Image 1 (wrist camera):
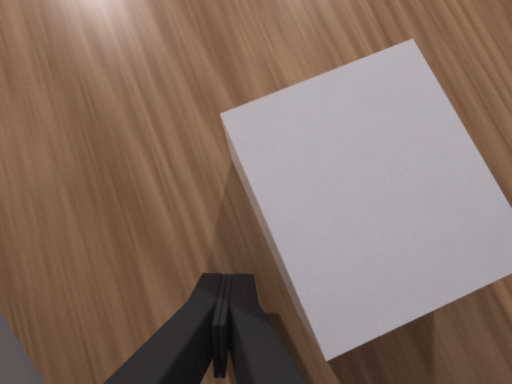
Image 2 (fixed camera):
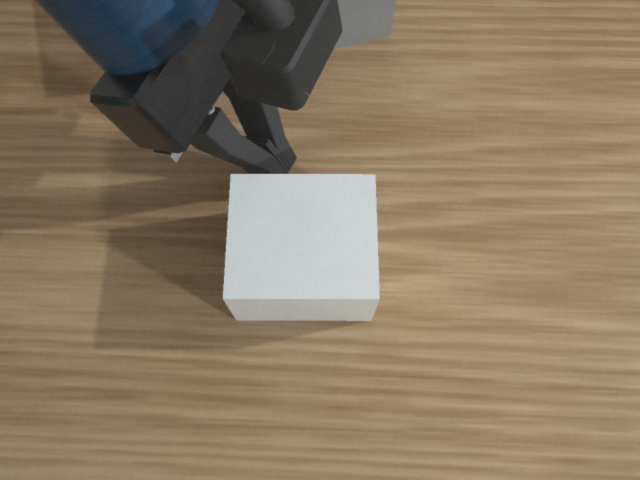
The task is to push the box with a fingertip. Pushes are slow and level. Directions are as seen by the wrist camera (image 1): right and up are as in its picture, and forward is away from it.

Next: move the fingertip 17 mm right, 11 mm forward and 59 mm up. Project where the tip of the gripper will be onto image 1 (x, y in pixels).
[267, 153]

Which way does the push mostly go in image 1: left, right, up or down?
up

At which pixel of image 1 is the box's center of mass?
[347, 196]

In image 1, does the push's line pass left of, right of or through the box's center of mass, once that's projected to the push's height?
Left of it

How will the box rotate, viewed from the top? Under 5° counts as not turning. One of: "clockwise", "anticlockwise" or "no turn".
clockwise

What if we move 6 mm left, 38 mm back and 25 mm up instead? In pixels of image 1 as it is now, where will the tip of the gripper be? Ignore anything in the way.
[191, 257]

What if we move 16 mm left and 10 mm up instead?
[188, 272]
